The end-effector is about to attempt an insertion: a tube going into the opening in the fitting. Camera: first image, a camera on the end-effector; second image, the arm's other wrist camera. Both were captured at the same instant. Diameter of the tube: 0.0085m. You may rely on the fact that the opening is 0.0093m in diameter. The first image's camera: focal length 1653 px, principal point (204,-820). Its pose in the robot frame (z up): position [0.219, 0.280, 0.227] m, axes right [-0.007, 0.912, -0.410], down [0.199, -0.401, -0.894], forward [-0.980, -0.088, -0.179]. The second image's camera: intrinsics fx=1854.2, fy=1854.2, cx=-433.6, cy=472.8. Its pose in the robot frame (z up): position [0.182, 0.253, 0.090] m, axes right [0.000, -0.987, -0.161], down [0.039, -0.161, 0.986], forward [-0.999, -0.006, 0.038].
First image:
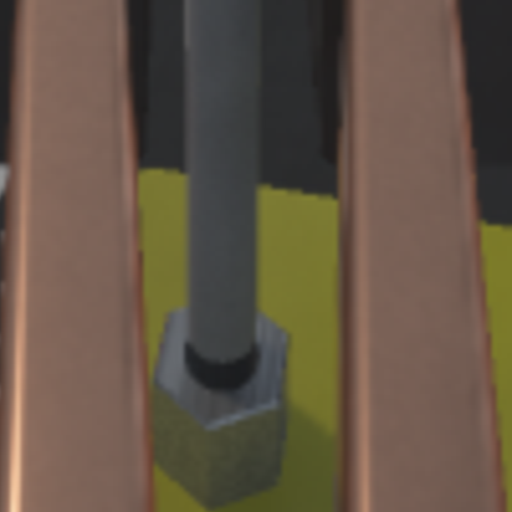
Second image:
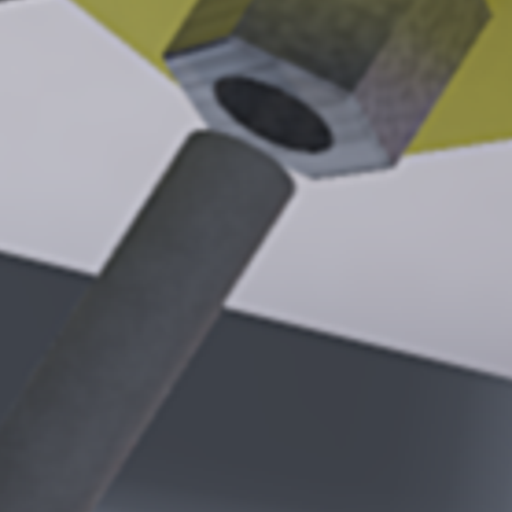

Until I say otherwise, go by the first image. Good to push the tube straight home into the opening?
Yes. It's lined up and straight, so push it straight in.
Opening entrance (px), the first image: (221,354)
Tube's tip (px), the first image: (222,328)
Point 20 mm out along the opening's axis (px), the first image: (222,226)
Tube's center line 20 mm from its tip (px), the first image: (222,198)
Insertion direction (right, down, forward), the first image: [0.00, 0.96, 0.28]
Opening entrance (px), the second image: (272,115)
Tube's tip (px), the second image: (240,164)
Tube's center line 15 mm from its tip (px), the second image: (127,340)
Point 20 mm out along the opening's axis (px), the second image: (121,348)
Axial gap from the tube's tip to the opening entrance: 4 mm
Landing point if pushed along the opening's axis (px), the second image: (272,115)
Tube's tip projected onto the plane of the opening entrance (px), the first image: (221,355)
